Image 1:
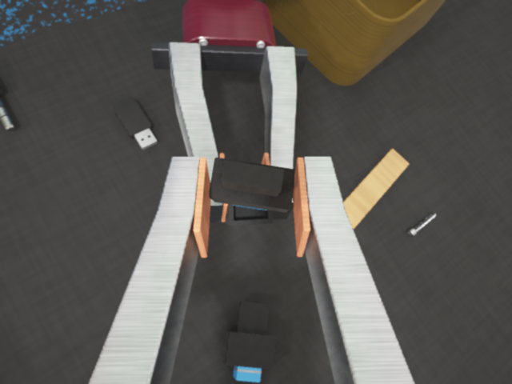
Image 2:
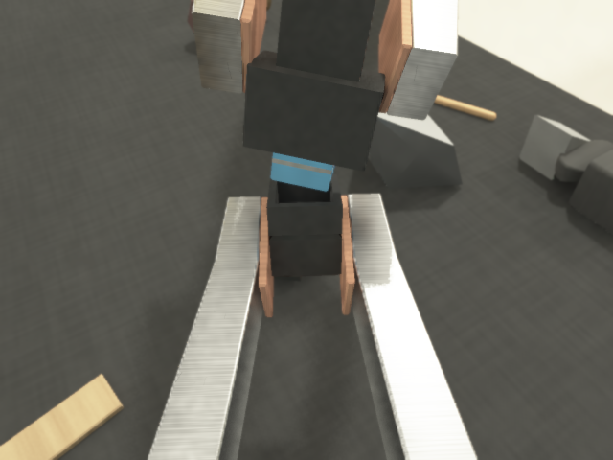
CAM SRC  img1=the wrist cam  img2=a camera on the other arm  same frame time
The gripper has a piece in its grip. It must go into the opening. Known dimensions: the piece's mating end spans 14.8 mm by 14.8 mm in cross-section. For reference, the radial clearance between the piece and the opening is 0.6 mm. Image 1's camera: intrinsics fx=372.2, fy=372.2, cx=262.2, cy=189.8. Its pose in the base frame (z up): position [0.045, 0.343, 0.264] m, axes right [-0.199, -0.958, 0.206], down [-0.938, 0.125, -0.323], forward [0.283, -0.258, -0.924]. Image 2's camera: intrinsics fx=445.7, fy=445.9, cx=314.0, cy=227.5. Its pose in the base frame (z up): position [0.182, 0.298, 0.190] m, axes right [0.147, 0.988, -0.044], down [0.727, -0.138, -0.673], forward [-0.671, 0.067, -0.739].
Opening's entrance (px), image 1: [250, 202]
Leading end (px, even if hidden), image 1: [252, 191]
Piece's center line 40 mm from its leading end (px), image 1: [252, 178]
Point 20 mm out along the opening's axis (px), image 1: [258, 202]
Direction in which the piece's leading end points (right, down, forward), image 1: [-0.03, 0.11, 0.99]
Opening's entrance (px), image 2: [304, 189]
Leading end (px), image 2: [304, 173]
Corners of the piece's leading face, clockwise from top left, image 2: [284, 156], [333, 166], [326, 191], [272, 179]
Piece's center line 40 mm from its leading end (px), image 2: [328, 9]
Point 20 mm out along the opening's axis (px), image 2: [302, 120]
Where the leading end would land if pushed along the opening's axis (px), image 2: [304, 197]
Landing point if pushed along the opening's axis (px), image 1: [250, 191]
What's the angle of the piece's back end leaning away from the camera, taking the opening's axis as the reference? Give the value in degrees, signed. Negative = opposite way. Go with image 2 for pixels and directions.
-5
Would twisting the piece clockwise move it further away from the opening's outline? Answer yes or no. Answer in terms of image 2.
Yes
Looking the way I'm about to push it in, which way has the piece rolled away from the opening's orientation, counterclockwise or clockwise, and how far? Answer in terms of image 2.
Clockwise, 11°.
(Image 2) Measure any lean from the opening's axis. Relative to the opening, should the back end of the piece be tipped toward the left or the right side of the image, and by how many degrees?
Toward the left side, 9 degrees
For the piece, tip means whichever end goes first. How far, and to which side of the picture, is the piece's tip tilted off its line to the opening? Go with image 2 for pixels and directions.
9° to the left
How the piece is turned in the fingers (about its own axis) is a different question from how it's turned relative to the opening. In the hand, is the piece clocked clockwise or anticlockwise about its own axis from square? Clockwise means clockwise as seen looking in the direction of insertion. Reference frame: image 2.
Clockwise
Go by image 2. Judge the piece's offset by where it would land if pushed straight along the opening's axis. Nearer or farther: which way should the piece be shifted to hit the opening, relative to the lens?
Farther
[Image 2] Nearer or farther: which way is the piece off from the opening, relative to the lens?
Nearer
